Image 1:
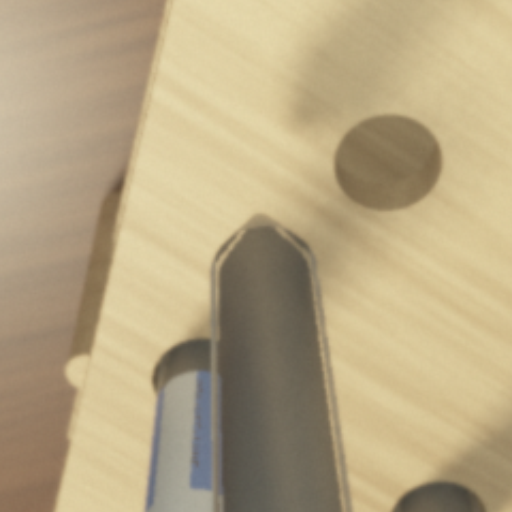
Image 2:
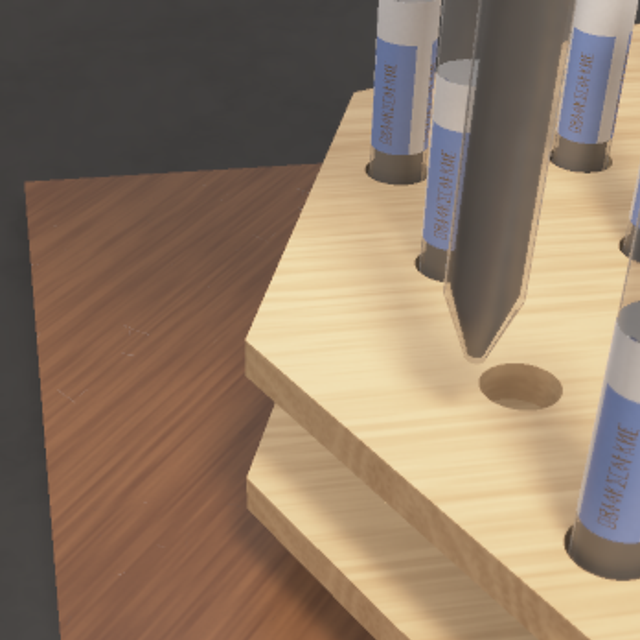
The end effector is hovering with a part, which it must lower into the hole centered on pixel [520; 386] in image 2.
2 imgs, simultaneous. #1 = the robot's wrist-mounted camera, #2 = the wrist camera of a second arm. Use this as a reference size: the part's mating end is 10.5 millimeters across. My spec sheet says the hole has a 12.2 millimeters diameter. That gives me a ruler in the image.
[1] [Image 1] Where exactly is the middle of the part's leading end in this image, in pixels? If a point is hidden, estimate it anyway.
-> (260, 224)
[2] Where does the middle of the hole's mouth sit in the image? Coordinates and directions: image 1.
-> (388, 163)
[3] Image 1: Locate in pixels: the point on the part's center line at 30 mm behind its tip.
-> (274, 407)
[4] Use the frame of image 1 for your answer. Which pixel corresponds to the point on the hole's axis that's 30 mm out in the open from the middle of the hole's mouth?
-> (417, 318)
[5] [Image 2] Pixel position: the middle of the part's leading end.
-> (474, 358)
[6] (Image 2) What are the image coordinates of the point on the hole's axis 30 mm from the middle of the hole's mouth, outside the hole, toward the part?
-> (551, 191)
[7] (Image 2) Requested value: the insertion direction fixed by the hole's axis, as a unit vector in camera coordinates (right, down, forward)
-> [-0.03, 0.75, 0.66]
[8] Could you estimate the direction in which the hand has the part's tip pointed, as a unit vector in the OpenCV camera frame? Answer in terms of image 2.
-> [-0.05, 0.77, 0.64]
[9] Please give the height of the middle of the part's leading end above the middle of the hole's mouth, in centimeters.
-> 1.2 cm
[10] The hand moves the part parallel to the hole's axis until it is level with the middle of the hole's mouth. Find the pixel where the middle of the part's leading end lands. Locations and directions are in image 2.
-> (465, 430)
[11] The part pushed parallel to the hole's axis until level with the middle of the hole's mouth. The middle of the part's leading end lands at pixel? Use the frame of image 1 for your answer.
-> (259, 170)
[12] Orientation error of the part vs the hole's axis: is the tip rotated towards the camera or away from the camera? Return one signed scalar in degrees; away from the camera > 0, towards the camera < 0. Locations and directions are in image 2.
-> -2
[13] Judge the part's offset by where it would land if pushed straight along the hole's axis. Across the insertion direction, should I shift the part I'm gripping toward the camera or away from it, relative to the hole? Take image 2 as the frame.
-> I should shift it away from the camera.
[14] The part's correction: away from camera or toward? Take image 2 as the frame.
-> Away from the camera.
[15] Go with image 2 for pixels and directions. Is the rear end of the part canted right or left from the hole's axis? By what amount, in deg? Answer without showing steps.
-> Right, 1°
